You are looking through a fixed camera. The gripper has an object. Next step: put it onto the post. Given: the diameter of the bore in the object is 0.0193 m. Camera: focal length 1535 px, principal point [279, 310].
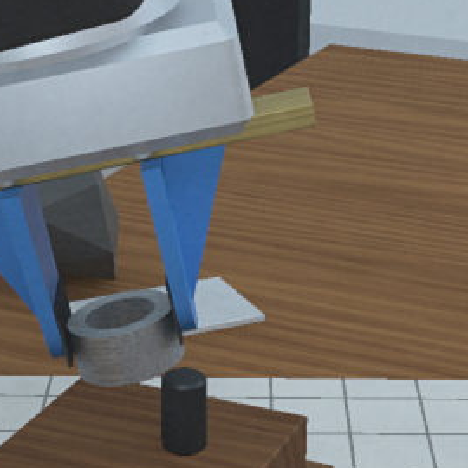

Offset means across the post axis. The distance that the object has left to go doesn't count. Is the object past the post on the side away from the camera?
Yes
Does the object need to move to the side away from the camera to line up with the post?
No
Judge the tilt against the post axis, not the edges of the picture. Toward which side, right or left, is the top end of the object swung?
left
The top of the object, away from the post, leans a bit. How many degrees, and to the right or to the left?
12° to the left
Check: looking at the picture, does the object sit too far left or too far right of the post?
Too far left
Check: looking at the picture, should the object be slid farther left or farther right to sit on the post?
Farther right
